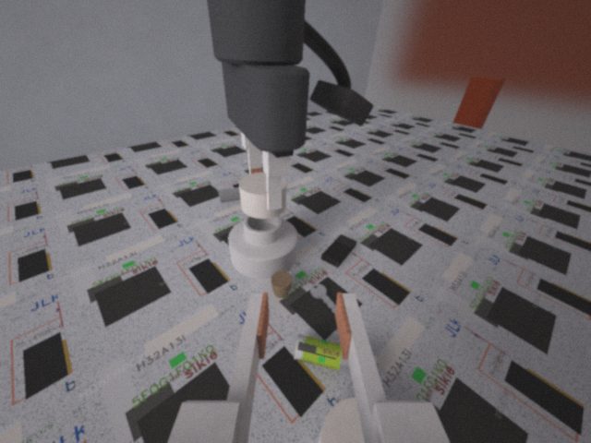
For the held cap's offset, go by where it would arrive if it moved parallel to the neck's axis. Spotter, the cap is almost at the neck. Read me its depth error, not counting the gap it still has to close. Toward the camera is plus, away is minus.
-6 mm

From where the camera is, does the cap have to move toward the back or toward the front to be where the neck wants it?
front

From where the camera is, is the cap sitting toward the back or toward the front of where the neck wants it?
back

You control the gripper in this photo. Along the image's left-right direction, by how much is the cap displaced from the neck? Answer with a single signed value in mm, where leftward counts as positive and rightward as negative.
-2 mm

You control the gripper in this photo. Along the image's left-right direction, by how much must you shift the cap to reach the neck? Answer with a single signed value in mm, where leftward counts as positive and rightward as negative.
+2 mm

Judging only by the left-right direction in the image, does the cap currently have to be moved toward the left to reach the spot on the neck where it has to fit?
Yes
